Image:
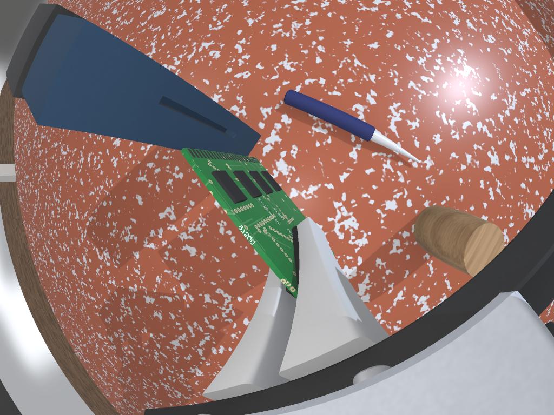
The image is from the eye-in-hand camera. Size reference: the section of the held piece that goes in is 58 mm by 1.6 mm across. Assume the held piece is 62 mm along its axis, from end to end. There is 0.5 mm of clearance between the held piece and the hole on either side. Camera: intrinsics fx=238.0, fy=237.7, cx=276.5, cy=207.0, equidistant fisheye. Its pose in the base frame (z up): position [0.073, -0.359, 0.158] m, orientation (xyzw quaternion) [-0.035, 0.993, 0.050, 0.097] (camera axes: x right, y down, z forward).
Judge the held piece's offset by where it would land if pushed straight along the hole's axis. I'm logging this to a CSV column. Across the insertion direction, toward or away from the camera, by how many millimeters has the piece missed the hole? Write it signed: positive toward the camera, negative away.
-5.3

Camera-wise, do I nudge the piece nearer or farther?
nearer

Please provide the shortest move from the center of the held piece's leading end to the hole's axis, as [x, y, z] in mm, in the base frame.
[-3.4, -5.6, 4.8]

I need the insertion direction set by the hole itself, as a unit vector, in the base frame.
[0.86, -0.51, 0.00]

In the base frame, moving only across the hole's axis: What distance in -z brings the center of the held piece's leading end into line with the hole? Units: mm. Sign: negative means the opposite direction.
-4.8

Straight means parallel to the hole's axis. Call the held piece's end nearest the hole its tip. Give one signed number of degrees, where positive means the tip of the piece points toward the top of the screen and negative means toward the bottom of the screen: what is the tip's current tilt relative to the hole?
15

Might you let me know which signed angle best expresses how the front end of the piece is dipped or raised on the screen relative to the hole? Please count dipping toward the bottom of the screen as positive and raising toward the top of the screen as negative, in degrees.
-15°

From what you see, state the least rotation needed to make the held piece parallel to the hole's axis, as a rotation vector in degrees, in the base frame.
[0, 0, 15]

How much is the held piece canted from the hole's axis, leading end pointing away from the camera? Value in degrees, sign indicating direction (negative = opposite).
-1

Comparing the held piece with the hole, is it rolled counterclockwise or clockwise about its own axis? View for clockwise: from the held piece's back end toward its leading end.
Counterclockwise

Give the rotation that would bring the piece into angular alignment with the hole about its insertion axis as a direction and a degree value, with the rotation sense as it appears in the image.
clockwise 5 deg

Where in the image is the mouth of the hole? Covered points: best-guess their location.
(207, 122)

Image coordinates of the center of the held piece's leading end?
(228, 154)

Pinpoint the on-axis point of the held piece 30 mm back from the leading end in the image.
(276, 214)

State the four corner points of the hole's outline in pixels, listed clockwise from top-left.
(163, 95), (236, 134), (233, 138), (158, 103)

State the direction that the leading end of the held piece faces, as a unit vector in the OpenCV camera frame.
[-0.63, -0.77, 0.06]

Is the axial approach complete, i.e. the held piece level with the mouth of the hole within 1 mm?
No

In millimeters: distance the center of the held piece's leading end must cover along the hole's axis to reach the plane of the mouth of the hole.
12.8 mm

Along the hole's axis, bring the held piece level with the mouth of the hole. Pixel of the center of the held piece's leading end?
(204, 138)

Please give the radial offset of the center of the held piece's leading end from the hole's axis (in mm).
8.1 mm
